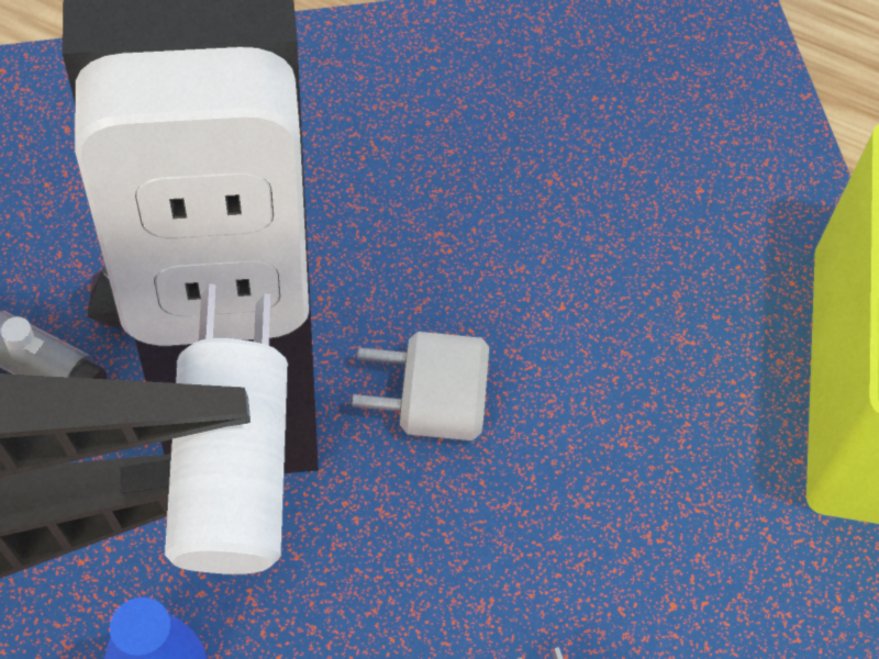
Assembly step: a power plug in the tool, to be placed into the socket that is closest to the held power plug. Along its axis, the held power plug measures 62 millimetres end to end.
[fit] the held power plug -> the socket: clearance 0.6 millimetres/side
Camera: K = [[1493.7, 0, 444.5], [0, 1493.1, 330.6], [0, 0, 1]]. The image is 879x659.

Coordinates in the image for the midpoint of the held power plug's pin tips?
(235, 293)
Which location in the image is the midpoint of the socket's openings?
(205, 206)
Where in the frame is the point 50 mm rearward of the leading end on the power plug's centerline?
(225, 508)
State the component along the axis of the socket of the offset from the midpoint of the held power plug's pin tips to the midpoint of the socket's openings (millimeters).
24.4 mm
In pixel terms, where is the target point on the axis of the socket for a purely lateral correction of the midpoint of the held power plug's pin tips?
(209, 296)
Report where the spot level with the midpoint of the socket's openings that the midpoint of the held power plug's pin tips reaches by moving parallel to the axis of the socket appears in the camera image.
(231, 204)
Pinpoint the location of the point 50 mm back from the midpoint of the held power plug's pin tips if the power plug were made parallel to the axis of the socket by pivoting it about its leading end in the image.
(246, 497)
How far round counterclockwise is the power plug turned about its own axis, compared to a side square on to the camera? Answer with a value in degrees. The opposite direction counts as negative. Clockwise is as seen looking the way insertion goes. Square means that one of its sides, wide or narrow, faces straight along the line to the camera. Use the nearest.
-16
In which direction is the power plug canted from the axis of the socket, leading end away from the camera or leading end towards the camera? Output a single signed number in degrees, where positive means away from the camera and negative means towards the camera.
-7
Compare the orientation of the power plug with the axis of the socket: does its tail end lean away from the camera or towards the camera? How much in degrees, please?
away, 7°
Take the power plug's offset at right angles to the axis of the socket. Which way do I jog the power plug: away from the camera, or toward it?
away
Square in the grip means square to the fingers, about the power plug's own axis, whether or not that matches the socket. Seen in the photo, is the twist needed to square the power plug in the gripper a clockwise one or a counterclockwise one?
It's a counterclockwise twist.
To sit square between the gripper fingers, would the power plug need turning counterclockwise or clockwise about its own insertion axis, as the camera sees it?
Counterclockwise
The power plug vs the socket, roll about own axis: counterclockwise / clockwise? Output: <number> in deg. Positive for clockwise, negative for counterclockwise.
21
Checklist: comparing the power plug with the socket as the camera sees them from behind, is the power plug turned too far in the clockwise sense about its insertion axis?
Yes
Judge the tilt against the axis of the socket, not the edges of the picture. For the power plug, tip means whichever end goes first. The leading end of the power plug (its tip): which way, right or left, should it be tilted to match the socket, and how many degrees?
Left, 5°
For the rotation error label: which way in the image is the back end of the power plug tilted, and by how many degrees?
Left, 5°
